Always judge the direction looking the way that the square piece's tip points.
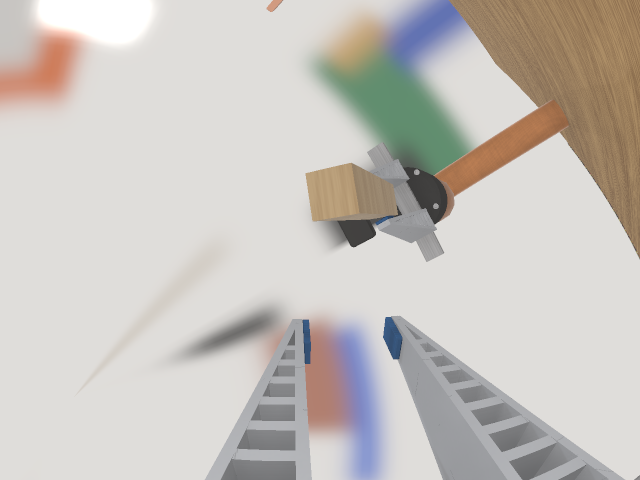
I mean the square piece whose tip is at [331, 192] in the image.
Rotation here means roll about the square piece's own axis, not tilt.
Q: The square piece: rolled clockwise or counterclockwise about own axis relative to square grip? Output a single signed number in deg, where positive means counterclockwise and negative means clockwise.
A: 19.8
